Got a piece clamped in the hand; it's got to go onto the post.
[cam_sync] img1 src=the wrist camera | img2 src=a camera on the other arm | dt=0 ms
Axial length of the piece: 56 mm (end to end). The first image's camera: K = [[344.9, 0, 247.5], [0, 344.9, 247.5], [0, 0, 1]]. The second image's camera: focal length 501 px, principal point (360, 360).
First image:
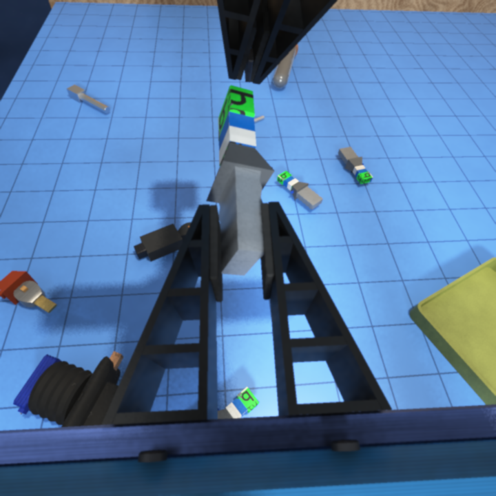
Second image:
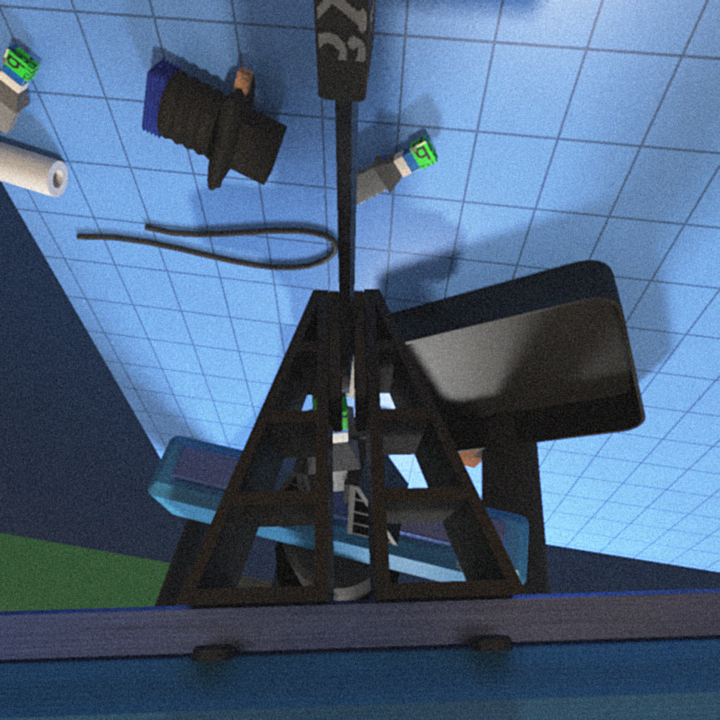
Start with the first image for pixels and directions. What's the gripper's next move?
Roll the piece 12° counterclockwise, as seen from its rear end. Move the piece 5.3 mm right and 3.0 mm towards the camera. Then push it straight on.

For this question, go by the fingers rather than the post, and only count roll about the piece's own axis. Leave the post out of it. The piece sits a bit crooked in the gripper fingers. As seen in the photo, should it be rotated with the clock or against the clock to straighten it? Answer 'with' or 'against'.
against

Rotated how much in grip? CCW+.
-20°

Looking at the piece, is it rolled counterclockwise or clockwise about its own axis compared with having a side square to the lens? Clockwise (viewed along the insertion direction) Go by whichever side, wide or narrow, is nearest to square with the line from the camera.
clockwise

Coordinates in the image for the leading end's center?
(234, 105)

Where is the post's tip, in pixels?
(249, 72)

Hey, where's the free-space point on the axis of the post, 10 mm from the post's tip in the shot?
(250, 93)

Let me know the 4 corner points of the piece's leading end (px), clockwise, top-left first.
(229, 83), (253, 90), (239, 123), (217, 118)

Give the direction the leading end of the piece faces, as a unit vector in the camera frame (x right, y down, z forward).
[-0.05, -0.90, 0.44]

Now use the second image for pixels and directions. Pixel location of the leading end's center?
(328, 383)

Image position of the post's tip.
(347, 375)

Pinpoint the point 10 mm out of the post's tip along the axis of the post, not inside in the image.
(347, 398)

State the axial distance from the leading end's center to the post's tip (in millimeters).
11.3 mm

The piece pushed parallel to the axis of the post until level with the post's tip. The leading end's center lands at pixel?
(326, 357)

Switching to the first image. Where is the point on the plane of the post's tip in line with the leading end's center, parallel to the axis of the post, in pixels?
(233, 81)
